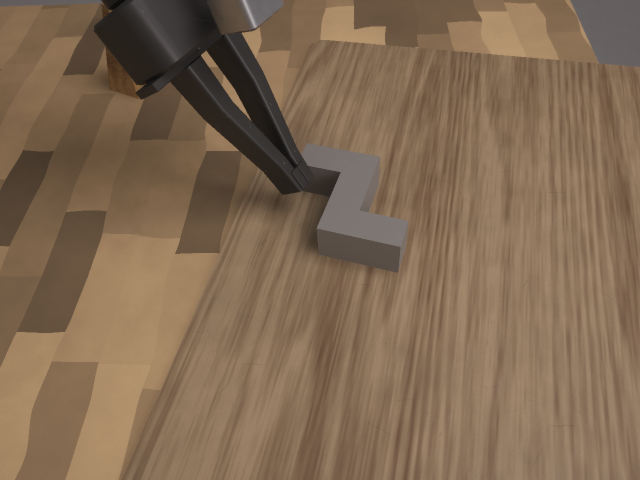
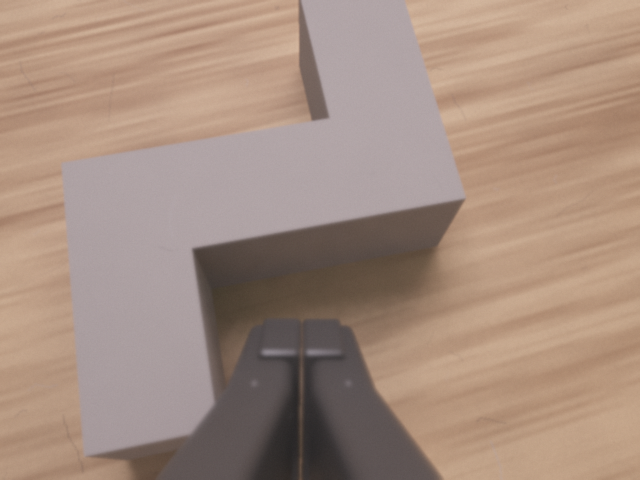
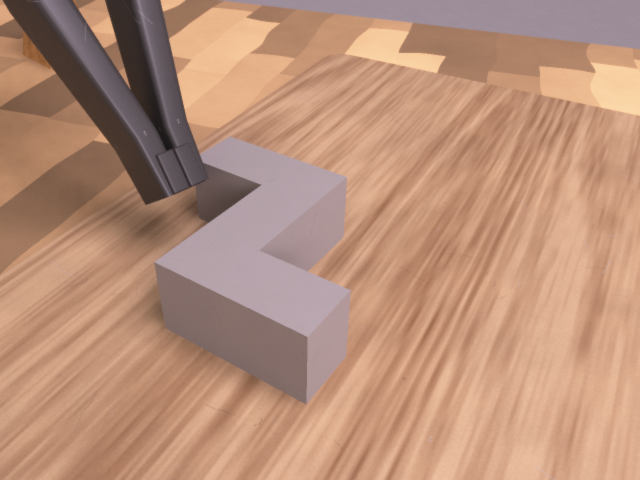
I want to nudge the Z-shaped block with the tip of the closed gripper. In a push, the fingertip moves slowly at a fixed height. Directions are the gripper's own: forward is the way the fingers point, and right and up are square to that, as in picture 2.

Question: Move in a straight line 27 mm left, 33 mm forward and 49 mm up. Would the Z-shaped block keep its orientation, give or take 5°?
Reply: No

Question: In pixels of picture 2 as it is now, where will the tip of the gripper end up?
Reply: [188, 120]

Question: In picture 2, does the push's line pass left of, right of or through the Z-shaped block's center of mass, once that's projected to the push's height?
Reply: Left of it
